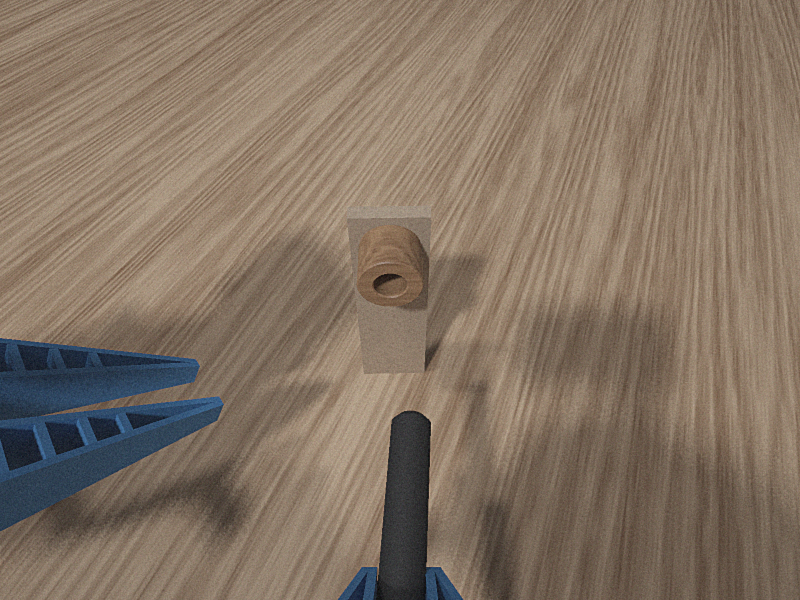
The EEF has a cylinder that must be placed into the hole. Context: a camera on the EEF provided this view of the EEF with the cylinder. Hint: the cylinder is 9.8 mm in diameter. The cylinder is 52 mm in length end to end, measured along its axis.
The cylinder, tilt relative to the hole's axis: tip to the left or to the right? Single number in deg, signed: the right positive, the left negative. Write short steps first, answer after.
Tip at x=411, y=416
30 mm back along its center line: x=403, y=545
If it were straight, that would be at x=415, y=546
The difference has a component of 11.7 px to the left
At about 4.76 px/mm, that's 11.7 / 4.76 = 2.5 mm
Its rear end leans asin(2.5 / 30) = 5° that way, so its tip points to the right
=> +5
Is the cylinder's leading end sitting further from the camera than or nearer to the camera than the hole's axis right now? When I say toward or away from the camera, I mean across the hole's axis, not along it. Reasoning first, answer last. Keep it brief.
Tip at x=411, y=416, hole at x=390, y=286
Gap along the axis ≈ 45.1 mm
Pushed straight in, it lands at x=407, y=282
Its miss has a component of 3.0 px nearer to the camera
Scale that way ≈ 2.2 px/mm
Offset = 3.0 / 2.2 = 1.4 mm
=> Nearer
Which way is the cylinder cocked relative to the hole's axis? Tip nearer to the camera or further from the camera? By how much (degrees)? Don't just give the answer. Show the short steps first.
If it were straight, the cylinder would be seen about 62° from end-on
It's seen about 62° from end-on
Its rear end leans 62 - 62 = 0°
=> 0 deg
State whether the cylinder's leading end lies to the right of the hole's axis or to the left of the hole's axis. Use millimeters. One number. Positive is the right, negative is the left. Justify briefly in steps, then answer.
Tip at x=411, y=416, hole at x=390, y=286
Gap along the axis ≈ 45.1 mm
Pushed straight in, it lands at x=407, y=282
Its miss has a component of 17.1 px to the right
Scale that way ≈ 3.27 px/mm
Offset = 17.1 / 3.27 = 5.2 mm
=> +5.2
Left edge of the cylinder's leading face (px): x=398, y=416
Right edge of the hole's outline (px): x=407, y=285
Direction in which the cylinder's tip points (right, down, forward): [0.06, -0.75, 0.66]
